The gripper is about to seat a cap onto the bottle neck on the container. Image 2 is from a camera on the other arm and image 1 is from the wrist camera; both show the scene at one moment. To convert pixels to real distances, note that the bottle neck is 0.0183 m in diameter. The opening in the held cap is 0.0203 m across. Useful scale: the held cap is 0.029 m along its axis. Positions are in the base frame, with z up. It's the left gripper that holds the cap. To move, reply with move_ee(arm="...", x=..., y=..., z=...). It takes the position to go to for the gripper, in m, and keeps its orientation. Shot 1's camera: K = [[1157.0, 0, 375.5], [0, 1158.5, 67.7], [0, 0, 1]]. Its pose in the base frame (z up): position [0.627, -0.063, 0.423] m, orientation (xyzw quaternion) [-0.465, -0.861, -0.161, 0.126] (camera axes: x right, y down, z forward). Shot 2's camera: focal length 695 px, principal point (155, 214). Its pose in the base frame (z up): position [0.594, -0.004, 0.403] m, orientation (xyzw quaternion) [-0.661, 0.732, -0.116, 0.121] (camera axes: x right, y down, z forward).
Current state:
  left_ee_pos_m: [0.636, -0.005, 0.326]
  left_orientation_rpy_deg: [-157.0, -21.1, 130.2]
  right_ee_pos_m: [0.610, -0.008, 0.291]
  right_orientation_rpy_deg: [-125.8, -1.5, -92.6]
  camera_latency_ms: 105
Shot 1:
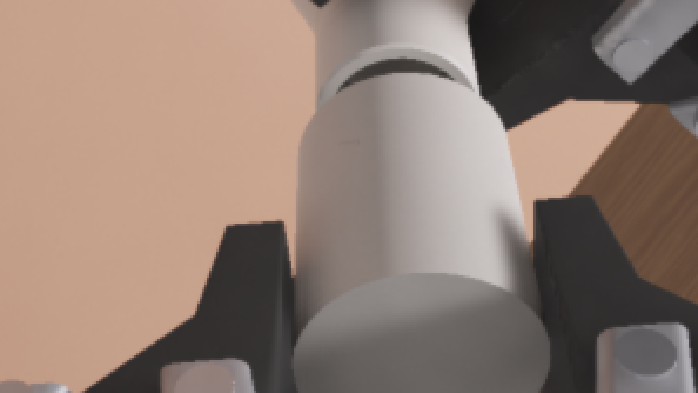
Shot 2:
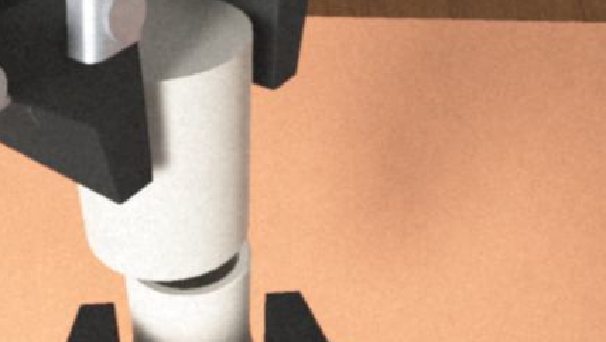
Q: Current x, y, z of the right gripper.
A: [0.610, -0.008, 0.291]
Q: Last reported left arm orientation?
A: [-157.0, -21.1, 130.2]
